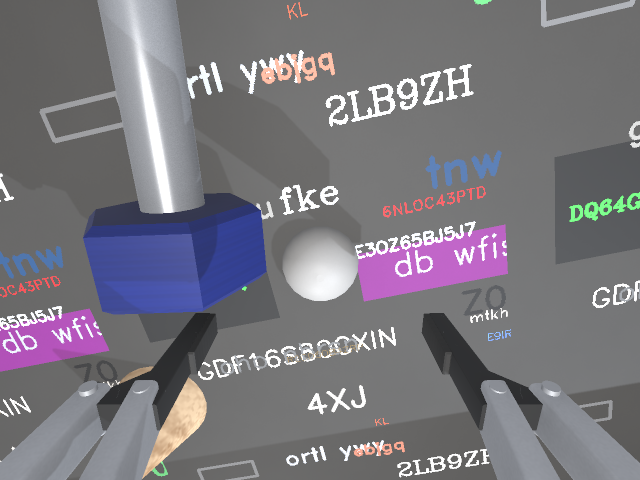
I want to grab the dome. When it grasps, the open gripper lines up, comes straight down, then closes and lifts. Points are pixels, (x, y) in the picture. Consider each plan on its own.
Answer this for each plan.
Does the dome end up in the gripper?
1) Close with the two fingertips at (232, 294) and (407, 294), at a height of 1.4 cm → No
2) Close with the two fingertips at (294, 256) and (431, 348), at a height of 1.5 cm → No
